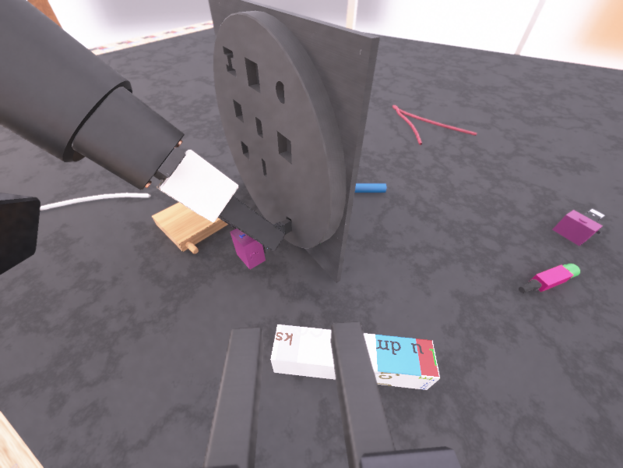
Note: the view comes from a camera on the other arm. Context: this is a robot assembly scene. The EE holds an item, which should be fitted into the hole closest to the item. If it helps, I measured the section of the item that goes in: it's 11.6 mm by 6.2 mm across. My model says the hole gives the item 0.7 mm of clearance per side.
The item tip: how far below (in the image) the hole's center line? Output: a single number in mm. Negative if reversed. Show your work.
Tip at (289, 223), hole at (289, 222)
Gap along the axis ≈ 0.4 mm
Pushed straight in, it lands at (290, 223)
Its miss has a component of 1.3 px toward the bottom of the picture
Scale that way ≈ 1.16 px/mm
Offset = 1.3 / 1.16 = 1.1 mm
=> 1.1
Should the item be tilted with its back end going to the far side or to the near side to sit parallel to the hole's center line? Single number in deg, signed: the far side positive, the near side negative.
3
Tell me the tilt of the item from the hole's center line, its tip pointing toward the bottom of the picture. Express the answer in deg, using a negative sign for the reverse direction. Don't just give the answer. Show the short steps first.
Tip at (289, 223)
30 mm back along its center line: (260, 240)
If it were straight, that would be at (258, 238)
The difference has a component of 1.7 px toward the bottom of the picture
At about 1.23 px/mm, that's 1.7 / 1.23 = 1.4 mm
Its back end leans asin(1.4 / 30) = 3° that way, so its tip points toward the top of the picture
=> -3
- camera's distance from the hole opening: 24.0 cm
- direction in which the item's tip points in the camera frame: [0.77, -0.45, 0.45]
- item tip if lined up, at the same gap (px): (288, 222)
